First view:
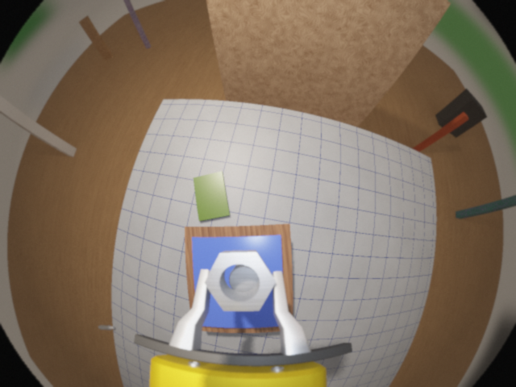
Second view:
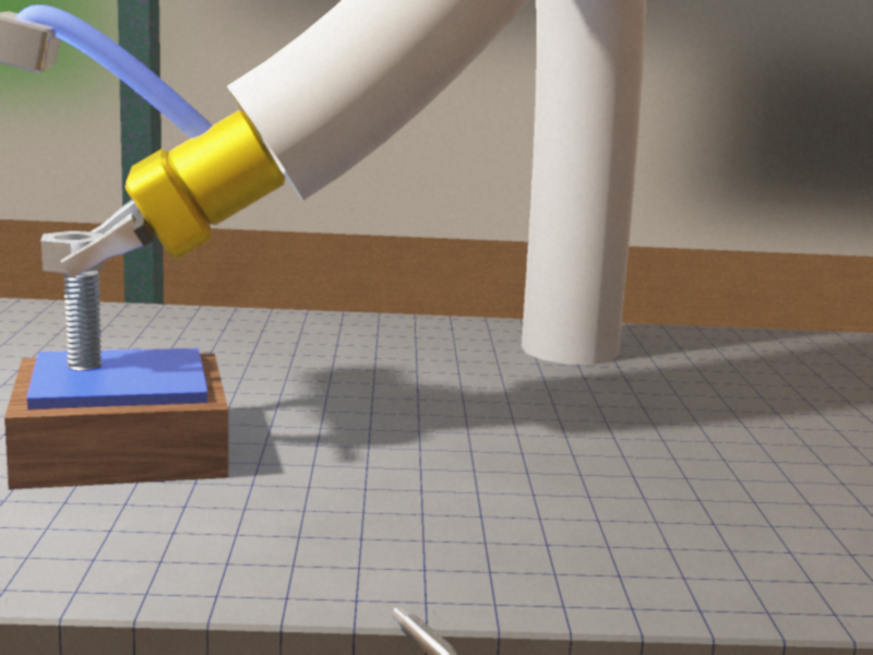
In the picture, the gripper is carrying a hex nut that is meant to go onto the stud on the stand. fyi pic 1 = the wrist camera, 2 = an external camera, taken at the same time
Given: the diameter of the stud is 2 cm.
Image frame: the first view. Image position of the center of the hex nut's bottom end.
(241, 276)

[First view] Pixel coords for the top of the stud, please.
(244, 280)

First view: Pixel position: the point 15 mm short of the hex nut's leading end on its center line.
(239, 282)

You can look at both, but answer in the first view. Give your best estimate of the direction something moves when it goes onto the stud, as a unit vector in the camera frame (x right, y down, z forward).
[-0.01, 0.23, 0.97]

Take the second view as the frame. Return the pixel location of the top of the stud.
(81, 272)

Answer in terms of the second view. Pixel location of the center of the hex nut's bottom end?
(74, 266)

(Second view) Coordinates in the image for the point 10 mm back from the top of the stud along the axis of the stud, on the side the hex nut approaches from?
(80, 255)

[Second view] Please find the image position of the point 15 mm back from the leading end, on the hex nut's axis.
(72, 240)

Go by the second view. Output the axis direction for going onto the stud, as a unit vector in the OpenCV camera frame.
[-0.05, 0.96, 0.26]

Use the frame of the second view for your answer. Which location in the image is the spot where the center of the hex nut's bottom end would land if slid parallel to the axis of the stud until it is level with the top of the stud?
(74, 272)

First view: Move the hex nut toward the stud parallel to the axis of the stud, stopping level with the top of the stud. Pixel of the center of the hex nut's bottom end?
(242, 275)

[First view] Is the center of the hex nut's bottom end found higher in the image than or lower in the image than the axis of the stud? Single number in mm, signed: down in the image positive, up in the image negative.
-3.8

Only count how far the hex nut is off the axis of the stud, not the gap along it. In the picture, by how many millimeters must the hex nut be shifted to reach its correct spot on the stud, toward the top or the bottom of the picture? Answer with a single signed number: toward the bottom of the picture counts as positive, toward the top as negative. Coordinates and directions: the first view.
+3.8 mm

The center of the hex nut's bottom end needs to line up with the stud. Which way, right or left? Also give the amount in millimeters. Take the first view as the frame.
Right, 1.1 mm

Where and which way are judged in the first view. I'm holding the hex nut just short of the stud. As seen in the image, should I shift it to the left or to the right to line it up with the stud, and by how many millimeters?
To the right, 1.1 mm
